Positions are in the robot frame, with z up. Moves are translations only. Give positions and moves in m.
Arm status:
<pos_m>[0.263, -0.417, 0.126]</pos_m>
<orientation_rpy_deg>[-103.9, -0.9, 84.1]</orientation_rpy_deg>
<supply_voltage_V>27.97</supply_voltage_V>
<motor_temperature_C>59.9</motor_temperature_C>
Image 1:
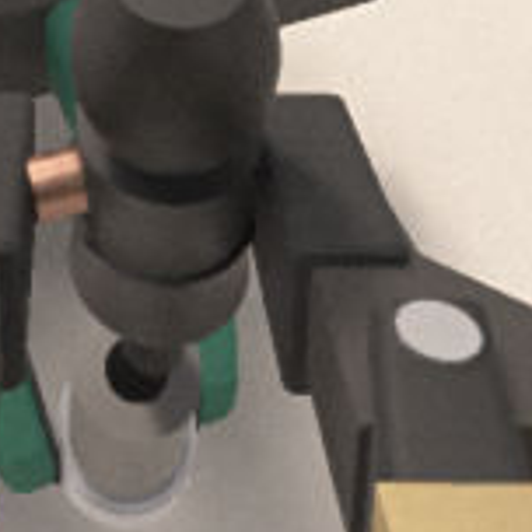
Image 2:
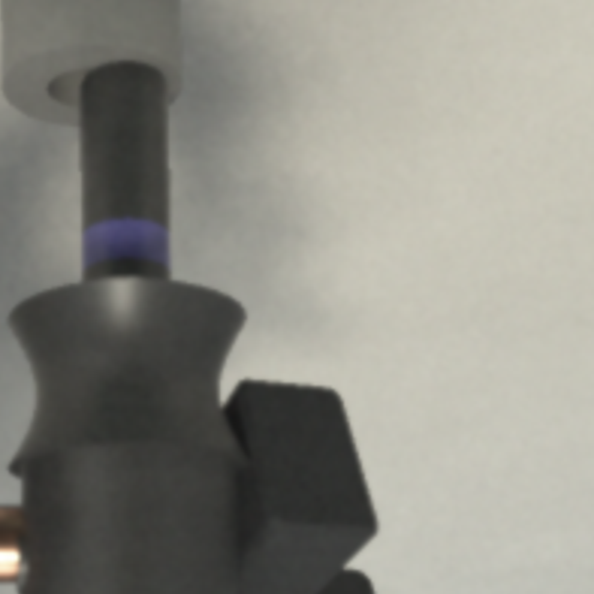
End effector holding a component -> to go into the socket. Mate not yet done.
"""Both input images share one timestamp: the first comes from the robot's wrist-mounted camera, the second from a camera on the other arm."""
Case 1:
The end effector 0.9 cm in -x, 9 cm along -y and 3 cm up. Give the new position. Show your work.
Now at [0.263, -0.417, 0.126]
Move by [-0.009, -0.090, 0.030]
x: 0.263 - 0.009 = 0.254
y: -0.417 - 0.090 = -0.507
z: 0.126 + 0.030 = 0.156
=> [0.254, -0.507, 0.156]
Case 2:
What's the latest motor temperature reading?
59.9 C
